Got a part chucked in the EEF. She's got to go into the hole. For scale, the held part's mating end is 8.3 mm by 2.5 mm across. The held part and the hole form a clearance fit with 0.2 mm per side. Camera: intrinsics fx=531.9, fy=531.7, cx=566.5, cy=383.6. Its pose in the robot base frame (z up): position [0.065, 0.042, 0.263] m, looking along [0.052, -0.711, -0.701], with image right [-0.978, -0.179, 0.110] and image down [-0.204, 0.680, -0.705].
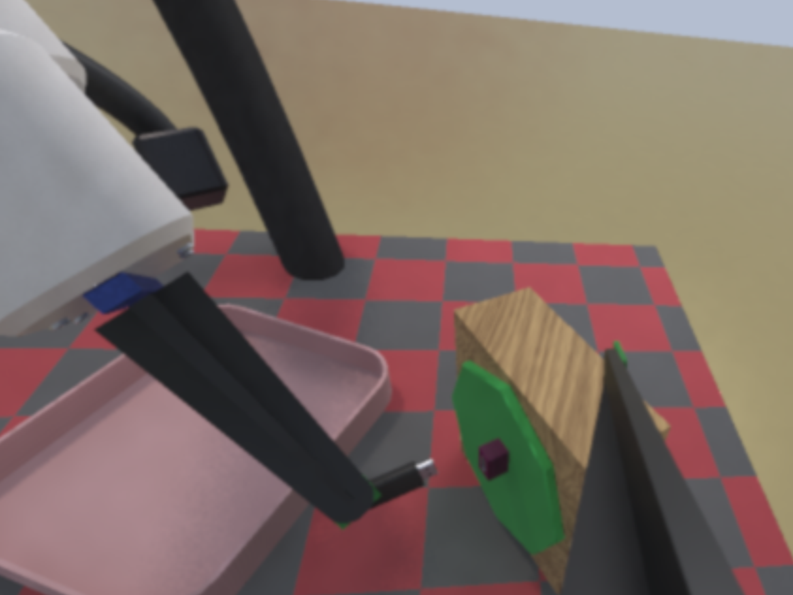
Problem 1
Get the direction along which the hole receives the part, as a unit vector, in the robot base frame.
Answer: [-0.70, -0.71, 0.00]
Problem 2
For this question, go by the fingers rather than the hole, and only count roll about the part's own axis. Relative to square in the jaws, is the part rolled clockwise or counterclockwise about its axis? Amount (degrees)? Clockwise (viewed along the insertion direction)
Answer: Can't tell exactly from this view: somewhere between 53 degrees clockwise and 7 degrees clockwise. I'd look again from closer, or from another side.
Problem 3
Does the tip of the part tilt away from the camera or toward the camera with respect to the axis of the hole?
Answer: Toward
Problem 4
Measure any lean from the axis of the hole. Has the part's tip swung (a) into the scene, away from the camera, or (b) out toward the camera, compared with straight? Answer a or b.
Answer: b
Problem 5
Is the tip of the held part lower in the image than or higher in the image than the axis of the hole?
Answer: Higher
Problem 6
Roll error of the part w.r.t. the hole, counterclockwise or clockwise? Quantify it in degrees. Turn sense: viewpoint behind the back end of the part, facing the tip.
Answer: Can't tell exactly from this view: probably between 5 degrees clockwise and 41 degrees counterclockwise. A closer look or another angle would help.
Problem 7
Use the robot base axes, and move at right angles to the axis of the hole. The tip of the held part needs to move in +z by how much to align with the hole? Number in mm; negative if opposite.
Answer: -5.5
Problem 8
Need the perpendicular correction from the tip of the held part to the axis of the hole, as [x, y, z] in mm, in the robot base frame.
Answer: [-4.1, 4.1, -5.5]
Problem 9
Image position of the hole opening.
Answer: [483, 464]
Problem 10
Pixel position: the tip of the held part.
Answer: [435, 466]
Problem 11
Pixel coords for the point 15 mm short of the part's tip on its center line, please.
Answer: [401, 481]
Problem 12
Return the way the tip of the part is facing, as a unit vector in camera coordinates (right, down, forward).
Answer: [0.89, -0.38, 0.25]
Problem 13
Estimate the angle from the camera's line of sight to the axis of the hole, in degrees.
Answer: 74
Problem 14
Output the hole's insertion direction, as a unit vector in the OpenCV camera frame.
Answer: [0.82, -0.34, 0.47]
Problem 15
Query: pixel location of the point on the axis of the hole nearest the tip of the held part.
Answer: [441, 483]
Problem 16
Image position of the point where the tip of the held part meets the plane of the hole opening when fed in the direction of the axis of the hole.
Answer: [476, 448]
